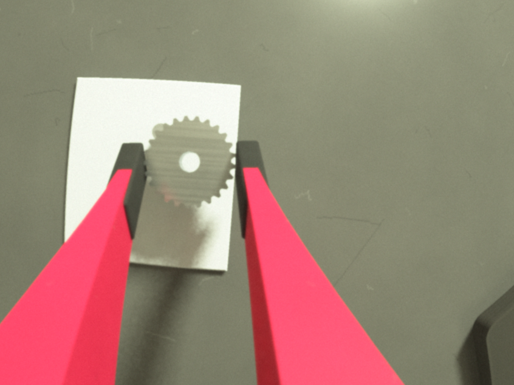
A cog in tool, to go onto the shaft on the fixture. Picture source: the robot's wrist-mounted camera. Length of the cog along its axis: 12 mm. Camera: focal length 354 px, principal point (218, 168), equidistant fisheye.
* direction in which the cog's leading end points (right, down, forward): [-0.01, 0.00, 1.00]

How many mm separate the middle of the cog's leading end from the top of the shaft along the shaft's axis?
Can't tell exactly from nearly end-on: probably 0 to 11 mm. A look from the side would help.
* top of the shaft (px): (160, 131)
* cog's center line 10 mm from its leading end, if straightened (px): (190, 161)
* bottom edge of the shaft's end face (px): (160, 140)
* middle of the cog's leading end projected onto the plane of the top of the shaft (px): (191, 162)
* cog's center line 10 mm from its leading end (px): (189, 161)

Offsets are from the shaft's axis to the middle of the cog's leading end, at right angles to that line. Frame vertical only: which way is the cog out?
Toward the bottom
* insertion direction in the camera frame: [-0.02, 0.01, 1.00]
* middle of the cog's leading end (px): (191, 162)
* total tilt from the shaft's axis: 1 degree
